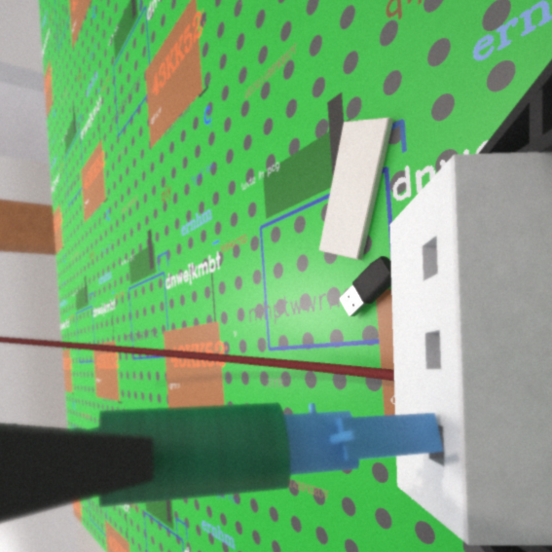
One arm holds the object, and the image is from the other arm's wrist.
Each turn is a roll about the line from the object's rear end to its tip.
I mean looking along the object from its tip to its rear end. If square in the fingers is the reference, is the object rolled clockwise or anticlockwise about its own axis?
Clockwise
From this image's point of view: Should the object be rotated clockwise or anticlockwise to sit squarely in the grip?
Clockwise
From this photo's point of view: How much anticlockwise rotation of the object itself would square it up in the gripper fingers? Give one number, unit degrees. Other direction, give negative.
-8
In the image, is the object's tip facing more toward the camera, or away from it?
Away
